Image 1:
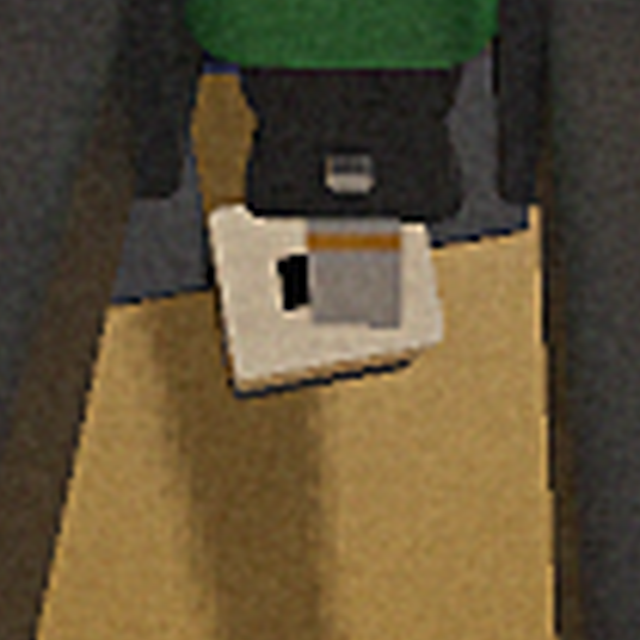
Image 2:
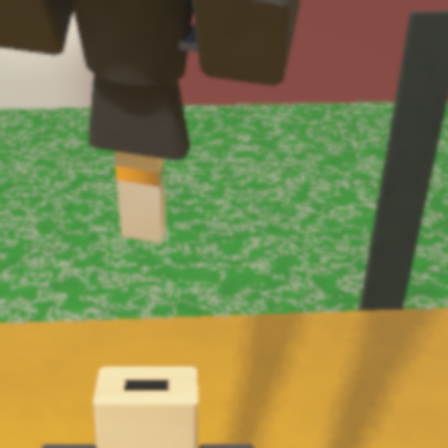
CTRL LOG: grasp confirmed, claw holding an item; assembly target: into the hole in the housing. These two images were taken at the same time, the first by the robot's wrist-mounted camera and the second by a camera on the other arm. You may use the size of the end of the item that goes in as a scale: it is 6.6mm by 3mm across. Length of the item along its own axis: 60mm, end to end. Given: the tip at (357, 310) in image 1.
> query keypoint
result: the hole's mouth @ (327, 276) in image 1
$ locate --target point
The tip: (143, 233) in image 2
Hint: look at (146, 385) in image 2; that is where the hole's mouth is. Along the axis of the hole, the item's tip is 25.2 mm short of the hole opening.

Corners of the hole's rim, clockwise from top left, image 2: (126, 380), (168, 380), (167, 390), (125, 390)
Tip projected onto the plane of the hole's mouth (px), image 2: (147, 372)
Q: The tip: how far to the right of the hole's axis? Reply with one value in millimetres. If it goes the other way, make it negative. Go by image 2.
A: 0.2
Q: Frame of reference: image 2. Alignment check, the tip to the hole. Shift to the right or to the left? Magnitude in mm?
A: 0.2 mm left
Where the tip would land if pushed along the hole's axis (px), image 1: (338, 337)
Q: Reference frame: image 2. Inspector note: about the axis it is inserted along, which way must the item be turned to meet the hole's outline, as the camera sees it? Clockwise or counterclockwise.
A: counterclockwise
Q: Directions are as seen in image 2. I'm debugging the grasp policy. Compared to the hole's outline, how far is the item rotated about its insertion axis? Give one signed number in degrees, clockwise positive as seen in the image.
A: 13°
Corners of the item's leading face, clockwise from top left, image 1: (313, 291), (403, 293), (402, 329), (311, 327)
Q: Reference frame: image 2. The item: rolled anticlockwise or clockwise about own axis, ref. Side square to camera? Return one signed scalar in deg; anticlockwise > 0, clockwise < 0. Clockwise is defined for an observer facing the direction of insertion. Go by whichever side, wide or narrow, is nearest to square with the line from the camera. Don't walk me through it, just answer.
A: -17
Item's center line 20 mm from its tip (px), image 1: (352, 160)
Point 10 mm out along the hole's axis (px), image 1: (333, 263)
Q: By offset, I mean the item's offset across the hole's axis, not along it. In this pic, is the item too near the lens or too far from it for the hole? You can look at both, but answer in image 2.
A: Too far
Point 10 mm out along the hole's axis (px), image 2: (145, 332)
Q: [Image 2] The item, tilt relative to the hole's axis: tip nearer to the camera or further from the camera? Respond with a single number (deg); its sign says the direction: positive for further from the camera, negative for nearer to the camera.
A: 25
